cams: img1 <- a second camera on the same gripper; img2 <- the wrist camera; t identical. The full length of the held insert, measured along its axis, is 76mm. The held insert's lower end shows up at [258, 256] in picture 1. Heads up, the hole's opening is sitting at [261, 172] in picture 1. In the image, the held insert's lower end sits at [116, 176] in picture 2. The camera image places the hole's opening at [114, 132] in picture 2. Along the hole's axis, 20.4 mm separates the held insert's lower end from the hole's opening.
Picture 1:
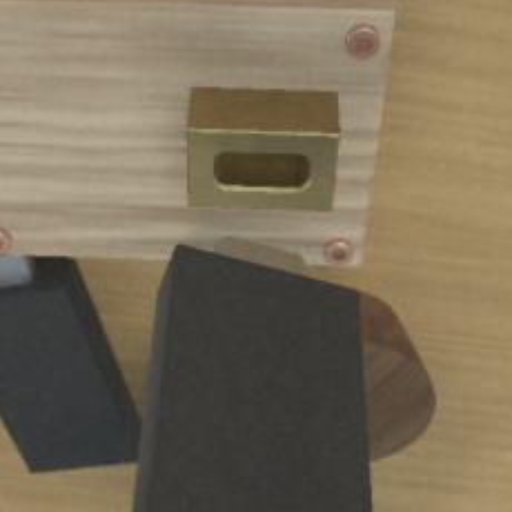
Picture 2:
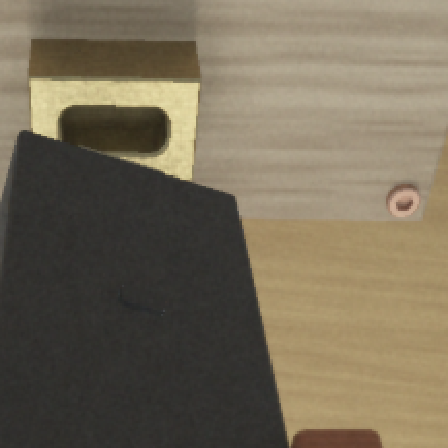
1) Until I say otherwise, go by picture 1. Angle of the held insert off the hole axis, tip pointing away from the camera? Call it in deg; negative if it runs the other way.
-3.1
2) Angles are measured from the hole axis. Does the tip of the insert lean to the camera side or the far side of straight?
It leans to the camera side, by 3.1°.
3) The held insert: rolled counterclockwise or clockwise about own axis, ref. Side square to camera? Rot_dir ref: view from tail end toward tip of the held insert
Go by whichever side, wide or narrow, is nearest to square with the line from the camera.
Clockwise
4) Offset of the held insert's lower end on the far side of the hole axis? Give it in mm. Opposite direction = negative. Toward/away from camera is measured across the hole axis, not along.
+3.3
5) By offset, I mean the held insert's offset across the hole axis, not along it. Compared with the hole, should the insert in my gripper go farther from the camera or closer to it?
It should go closer to the camera.
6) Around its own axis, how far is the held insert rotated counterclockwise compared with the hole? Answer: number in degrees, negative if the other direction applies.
-17.1
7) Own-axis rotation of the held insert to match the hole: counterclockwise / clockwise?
Counterclockwise
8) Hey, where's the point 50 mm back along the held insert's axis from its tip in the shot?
[252, 494]
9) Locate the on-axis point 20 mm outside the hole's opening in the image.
[260, 240]
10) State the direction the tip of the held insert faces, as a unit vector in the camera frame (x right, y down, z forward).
[0.03, -0.75, 0.66]
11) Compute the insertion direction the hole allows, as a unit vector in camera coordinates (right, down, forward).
[0.02, -0.72, 0.70]
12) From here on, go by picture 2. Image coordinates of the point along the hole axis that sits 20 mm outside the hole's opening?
[115, 194]
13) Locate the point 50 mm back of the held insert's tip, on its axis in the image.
[124, 375]
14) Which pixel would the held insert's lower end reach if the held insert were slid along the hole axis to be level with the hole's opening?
[115, 112]
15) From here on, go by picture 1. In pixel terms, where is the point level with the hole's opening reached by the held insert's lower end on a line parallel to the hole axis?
[260, 186]
